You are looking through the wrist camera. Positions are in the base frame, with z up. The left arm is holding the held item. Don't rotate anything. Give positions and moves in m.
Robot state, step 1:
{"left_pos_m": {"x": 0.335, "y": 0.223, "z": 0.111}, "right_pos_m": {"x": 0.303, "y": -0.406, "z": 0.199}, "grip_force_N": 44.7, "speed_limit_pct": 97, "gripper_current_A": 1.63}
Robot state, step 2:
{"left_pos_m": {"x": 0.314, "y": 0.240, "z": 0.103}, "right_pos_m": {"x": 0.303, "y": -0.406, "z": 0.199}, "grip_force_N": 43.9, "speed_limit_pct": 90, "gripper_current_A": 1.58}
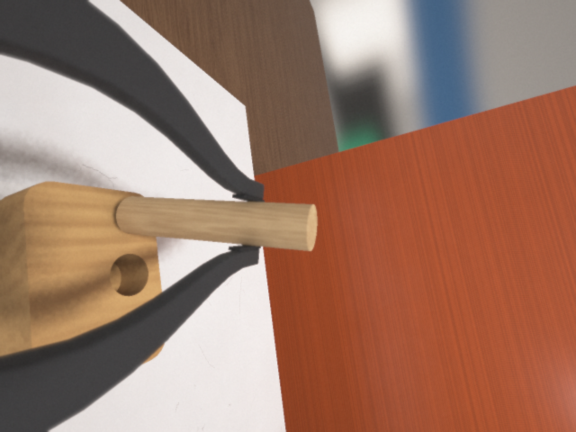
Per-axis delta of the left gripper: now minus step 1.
{"x": -0.021, "y": 0.017, "z": -0.008}

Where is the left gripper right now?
{"x": 0.314, "y": 0.240, "z": 0.103}

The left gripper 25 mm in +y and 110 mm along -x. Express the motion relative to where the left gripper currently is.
{"x": -0.110, "y": 0.025, "z": 0.000}

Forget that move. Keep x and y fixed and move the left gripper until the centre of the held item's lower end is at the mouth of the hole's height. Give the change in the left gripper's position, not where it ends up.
{"x": 0.000, "y": 0.000, "z": -0.004}
